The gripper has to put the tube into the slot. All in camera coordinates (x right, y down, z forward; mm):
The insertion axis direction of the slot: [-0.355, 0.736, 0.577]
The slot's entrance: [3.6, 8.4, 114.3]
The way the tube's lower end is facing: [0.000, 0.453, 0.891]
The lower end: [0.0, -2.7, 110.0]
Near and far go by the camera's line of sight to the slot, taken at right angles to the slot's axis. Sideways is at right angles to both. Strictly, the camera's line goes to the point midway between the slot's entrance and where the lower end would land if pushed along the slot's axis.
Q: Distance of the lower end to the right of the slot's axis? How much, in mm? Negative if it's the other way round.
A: -8
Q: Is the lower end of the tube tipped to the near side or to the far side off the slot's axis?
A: far side
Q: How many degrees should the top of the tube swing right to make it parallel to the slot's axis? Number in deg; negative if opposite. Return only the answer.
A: 10
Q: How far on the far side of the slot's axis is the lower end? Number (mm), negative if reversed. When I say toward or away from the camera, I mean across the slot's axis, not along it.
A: 1
